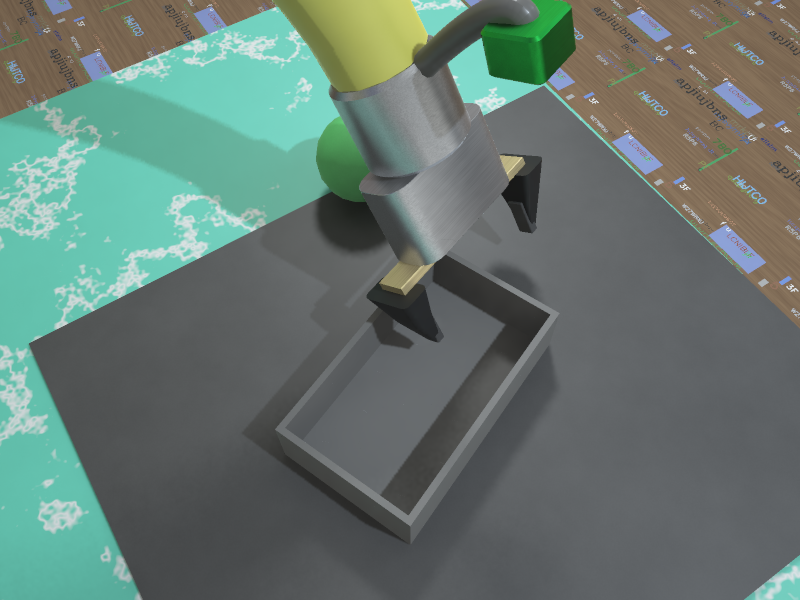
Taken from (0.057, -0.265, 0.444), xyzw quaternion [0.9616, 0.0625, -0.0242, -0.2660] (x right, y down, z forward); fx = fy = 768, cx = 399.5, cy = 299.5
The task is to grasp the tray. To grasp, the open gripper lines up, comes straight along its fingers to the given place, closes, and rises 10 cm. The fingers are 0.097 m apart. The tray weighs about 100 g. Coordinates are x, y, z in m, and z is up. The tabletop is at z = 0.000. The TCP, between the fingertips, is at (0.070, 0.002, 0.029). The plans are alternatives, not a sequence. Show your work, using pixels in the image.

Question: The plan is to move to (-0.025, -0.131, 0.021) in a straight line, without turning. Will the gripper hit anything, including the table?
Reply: Path of the gripper's tip: (483, 281) to (298, 467)
Height above the table: 0.029 m to 0.021 m
After 0.049 m, a finger hits the tray at (483, 281).
Answer: Yes.

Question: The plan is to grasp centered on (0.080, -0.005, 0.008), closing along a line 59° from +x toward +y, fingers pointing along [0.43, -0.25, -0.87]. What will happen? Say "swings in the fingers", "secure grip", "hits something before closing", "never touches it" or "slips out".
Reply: Open fingertips: (452, 360) and (536, 259)
Their height above the table: 0.008 m
Way in: clear.
The fingers overlap it by 0.039 m from their tips.
Width at the pads: 0.004 m
Once gripped, the pads press on it head-on.
Weight: about 100 g
Center of mass: (422, 387)
The pads can hold that.
Answer: secure grip

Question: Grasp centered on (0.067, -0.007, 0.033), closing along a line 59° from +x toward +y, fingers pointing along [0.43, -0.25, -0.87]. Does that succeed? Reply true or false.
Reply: Open fingertips: (432, 342) and (521, 238)
Their height above the table: 0.033 m
Way in: clear.
The fingers overlap it by 0.011 m from their tips.
Width at the pads: 0.003 m
Once gripped, the pads press on it head-on.
Weight: about 100 g
Center of mass: (422, 387)
The pads can hold that.
Answer: true

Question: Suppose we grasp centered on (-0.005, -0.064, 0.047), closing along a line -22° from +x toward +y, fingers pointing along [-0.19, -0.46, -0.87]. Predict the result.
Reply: Open fingertips: (279, 310) and (421, 382)
Their height above the table: 0.047 m
Way in: clear.
Between the pads: nothing. They close 0.005 m short of it.
Answer: The fingers miss it, and close on air.
